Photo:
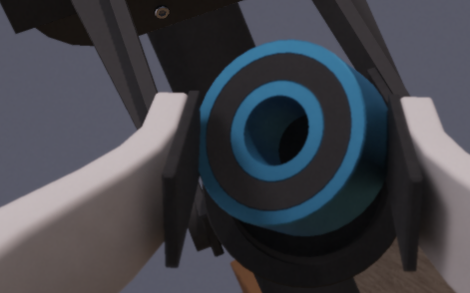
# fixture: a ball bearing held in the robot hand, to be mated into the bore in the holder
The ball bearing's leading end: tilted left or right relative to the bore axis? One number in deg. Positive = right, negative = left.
25
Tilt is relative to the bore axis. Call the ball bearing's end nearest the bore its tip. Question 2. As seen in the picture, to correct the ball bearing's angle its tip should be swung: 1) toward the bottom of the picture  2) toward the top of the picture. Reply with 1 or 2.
2
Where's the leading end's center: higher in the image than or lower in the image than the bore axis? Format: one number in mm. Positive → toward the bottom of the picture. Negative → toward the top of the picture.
-8
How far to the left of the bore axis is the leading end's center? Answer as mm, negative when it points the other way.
0
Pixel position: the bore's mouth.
(306,183)
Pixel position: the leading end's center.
(308,147)
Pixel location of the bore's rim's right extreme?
(388,183)
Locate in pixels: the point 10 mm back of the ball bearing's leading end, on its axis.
(287,136)
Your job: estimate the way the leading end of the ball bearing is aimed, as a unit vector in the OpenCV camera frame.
[0.42, 0.23, 0.88]
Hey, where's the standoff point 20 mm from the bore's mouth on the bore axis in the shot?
(307,188)
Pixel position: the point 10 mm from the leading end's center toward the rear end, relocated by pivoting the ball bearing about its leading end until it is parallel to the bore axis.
(309,147)
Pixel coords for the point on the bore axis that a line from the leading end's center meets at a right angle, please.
(307,187)
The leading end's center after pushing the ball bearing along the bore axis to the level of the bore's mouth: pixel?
(308,146)
